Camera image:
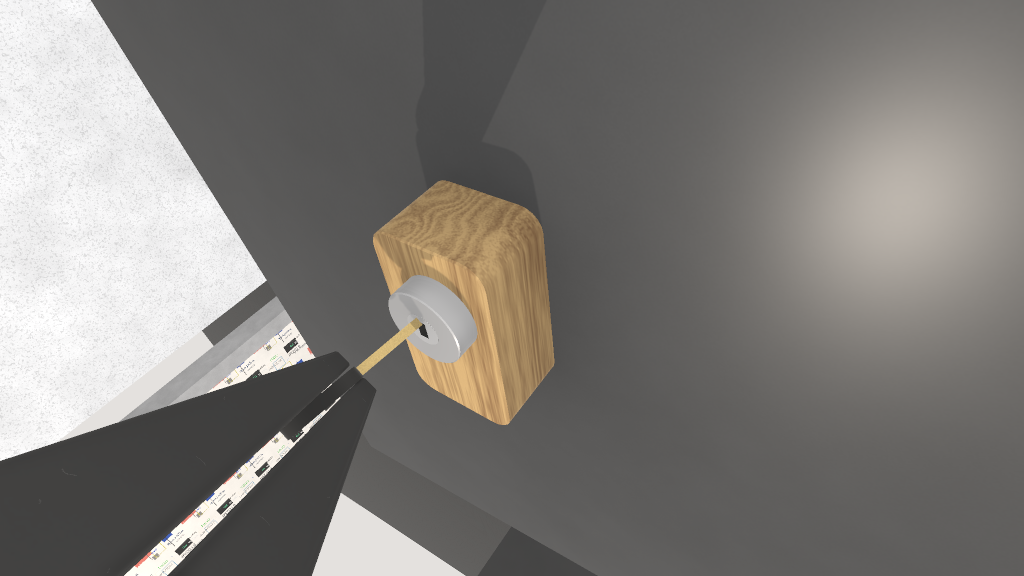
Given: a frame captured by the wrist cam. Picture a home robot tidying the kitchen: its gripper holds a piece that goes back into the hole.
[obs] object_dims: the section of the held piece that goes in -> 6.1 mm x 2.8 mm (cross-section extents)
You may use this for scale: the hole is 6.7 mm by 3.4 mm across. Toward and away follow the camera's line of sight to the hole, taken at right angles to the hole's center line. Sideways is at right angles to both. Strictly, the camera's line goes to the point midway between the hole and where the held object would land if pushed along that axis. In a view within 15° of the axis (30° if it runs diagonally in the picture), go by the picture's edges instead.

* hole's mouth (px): [422, 329]
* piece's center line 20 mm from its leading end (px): [366, 365]
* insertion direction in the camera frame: [0.57, -0.62, 0.54]

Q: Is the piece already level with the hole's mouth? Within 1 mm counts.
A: yes
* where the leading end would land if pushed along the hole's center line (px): [419, 320]
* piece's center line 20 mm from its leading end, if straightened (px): [372, 367]

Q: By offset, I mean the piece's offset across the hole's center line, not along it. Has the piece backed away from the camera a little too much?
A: No

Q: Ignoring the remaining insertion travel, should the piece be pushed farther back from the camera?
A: Yes.

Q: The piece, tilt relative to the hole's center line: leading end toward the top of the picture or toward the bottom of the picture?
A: down

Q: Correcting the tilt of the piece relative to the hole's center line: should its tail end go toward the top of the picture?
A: no

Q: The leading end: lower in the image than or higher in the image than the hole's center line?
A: higher

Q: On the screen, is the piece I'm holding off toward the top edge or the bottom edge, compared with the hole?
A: top

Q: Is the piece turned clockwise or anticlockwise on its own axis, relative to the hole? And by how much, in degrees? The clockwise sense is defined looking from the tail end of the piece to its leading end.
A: 40° clockwise

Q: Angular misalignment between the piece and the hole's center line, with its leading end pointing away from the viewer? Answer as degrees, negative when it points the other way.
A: -11

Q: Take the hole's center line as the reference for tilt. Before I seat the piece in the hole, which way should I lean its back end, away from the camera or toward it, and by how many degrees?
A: Toward the camera, by 11 degrees.
